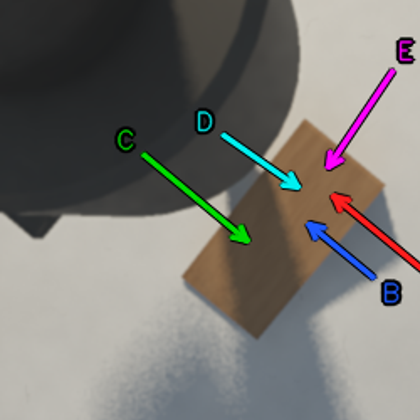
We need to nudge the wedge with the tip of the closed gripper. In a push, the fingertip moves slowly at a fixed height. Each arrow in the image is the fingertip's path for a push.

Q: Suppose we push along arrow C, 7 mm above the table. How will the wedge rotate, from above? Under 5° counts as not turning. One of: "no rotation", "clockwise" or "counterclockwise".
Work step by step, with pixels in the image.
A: The push goes from [143, 154] to [247, 240].
In the image, it goes mostly right.
The center of mass is at [297, 212].
The push's line passes below the center of mass.
Pushing right, below the center of mass, turns it counterclockwise.
Answer: counterclockwise
